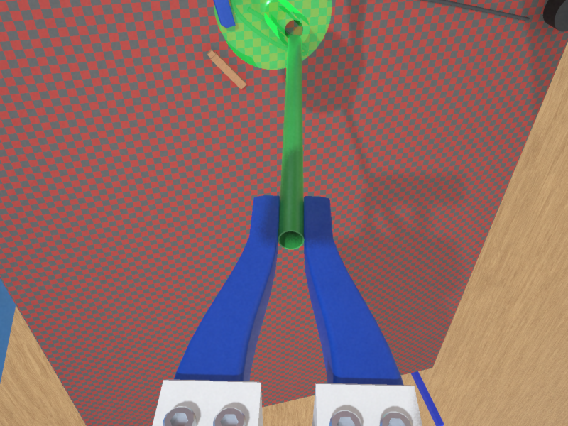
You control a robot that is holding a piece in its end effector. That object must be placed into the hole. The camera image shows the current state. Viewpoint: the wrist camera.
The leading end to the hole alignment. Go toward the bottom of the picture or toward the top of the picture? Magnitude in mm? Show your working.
Leading end at (294,41), hole at (293,30)
Gap along the axis ≈ 2.3 mm
Pushed straight in, it lands at (293,40)
Its miss has a component of 10.1 px toward the bottom of the picture
Scale that way ≈ 2.07 px/mm
Offset = 10.1 / 2.07 = 4.9 mm
So: 4.9 mm up

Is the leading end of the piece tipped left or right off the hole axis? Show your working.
Leading end at (294,41)
50 mm back along its center line: (293,84)
If it were straight, that would be at (326,76)
The difference has a component of 31.3 px left
At about 2.32 px/mm, that's 31.3 / 2.32 = 13.5 mm
Its tail end leans asin(13.5 / 50) = 16° that way, so its leading end points right
So: right

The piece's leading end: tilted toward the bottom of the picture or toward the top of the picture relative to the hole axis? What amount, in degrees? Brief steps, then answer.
Leading end at (294,41)
50 mm back along its center line: (293,84)
If it were straight, that would be at (326,76)
The difference has a component of 6.2 px toward the bottom of the picture
At about 2.34 px/mm, that's 6.2 / 2.34 = 2.6 mm
Its tail end leans asin(2.6 / 50) = 3° that way, so its leading end points toward the top of the picture
So: 3° up

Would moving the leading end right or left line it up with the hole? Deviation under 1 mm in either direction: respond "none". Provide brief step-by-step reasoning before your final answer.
Leading end at (294,41), hole at (293,30)
Gap along the axis ≈ 2.3 mm
Pushed straight in, it lands at (293,40)
Its miss has a component of 0.3 px left
Scale that way ≈ 1.95 px/mm
Offset = 0.3 / 1.95 = 0.2 mm
So: none
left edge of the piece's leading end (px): (287,41)
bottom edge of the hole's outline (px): (293,39)
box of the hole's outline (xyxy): [284, 20, 303, 39]
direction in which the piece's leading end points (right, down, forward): [0.02, -0.63, 0.78]
